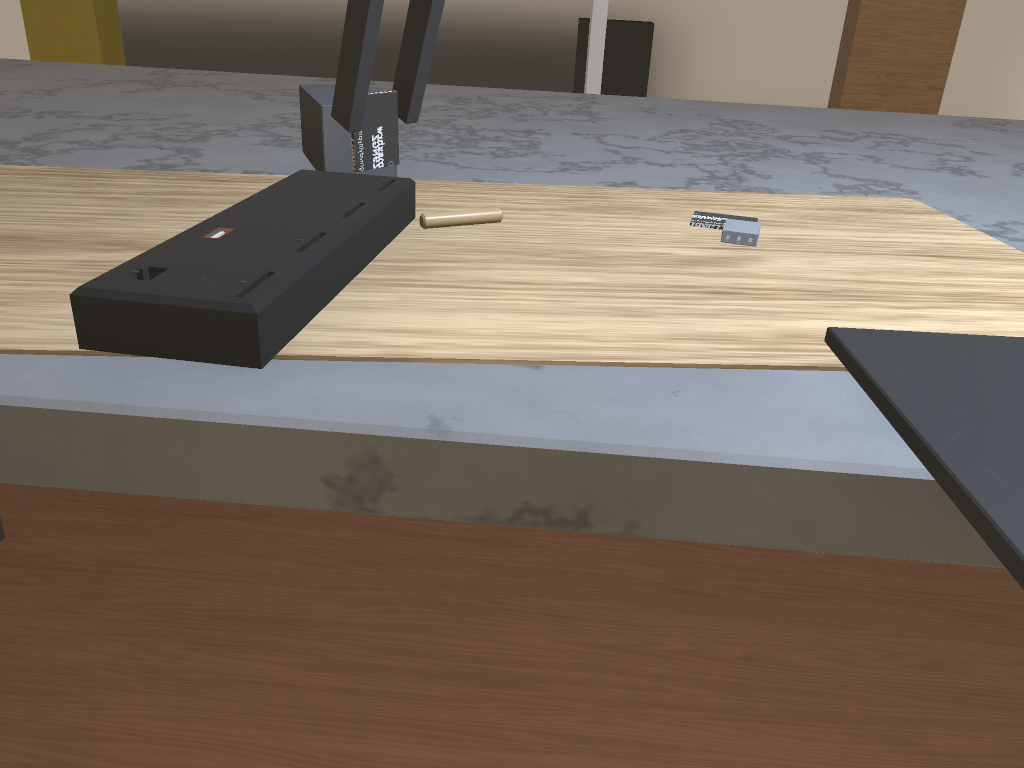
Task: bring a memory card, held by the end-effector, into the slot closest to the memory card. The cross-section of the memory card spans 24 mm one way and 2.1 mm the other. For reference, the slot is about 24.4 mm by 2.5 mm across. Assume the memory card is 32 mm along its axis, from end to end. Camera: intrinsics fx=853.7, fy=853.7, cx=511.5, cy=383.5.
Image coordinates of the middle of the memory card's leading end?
x=376, y=167
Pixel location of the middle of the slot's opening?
x=386, y=185
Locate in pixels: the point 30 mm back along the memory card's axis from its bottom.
x=373, y=98
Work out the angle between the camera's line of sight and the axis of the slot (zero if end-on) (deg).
77 deg
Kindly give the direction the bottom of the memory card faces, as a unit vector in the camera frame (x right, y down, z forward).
[-0.03, 0.88, 0.47]
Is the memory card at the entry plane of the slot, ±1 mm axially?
No
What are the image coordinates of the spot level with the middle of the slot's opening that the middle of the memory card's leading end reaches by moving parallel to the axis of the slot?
x=376, y=184
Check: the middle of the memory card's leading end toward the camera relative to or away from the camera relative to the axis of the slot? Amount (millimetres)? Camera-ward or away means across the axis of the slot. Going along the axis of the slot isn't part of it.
Away, 1.5 mm
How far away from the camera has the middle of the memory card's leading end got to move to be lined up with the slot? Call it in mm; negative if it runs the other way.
-1.5
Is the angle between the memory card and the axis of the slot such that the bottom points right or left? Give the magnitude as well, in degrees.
Right, 1 deg
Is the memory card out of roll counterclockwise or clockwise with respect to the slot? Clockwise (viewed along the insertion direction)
Clockwise
